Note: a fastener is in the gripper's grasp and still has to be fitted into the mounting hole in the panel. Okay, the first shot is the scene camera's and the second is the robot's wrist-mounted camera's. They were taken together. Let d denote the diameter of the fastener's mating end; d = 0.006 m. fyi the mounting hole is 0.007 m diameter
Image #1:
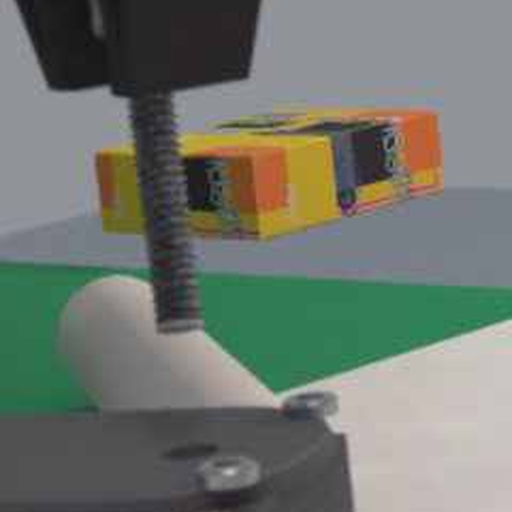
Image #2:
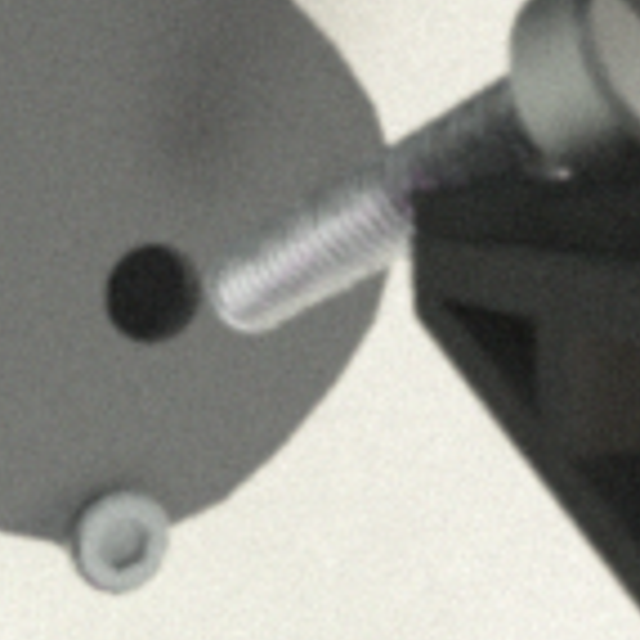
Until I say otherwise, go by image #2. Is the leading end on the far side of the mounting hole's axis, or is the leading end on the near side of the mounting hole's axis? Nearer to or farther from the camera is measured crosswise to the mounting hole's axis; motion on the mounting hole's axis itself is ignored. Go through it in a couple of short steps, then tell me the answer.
Image #2: leading end at (246, 287), mounting hole at (153, 293)
Image #1: leading end at (180, 329), mounting hole at (189, 452)
Let g be the gap along the axis, d the offset away from image #2's camera, and s the offset downward in image #2
s ≈ -1.6 mm
In image #2 it looks 5.5 mm out along the axis: 0.34 g + 0.94 d + 0.02 s = 5.5
In image #1 it looks 14.1 mm out along the axis: 0.97 g + 0.04 d - 0.23 s = 14.1
Solving: g = 14.1 mm, d = 0.8 mm
Final answer: far side
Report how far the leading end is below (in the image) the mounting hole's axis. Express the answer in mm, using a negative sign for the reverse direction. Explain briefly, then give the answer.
Leading end at (246, 287), mounting hole at (153, 293)
Gap along the axis ≈ 14.1 mm
Pushed straight in, it lands at (170, 272)
Its miss has a component of 23.5 px toward the top of the picture
Scale that way ≈ 14.7 px/mm
Offset = 23.5 / 14.7 = 1.6 mm
Final answer: -1.6
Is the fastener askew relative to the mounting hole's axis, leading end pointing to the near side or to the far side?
near side
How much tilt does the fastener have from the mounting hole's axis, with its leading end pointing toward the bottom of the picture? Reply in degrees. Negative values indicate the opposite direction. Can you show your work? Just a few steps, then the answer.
Leading end at (246, 287)
30 mm back along its center line: (519, 131)
If it were straight, that would be at (473, 331)
The difference has a component of 208.4 px toward the top of the picture
At about 19.85 px/mm, that's 208.4 / 19.85 = 10.5 mm
Its rear end leans asin(10.5 / 30) = 20° that way, so its leading end points toward the bottom of the picture
Final answer: 20
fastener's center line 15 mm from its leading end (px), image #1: (164, 204)
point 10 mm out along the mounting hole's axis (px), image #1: (179, 368)
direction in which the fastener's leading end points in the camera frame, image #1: [0.14, 0.96, -0.24]
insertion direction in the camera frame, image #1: [0.11, 0.99, 0.12]
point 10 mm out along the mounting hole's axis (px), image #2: (205, 304)
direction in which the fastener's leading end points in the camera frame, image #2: [-0.61, 0.36, 0.71]
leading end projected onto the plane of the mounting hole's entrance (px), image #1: (194, 447)
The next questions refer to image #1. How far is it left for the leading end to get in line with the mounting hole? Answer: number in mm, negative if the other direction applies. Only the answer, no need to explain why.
0.6
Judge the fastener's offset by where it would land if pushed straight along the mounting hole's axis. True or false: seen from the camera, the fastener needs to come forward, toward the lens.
True
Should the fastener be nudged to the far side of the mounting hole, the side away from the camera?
No
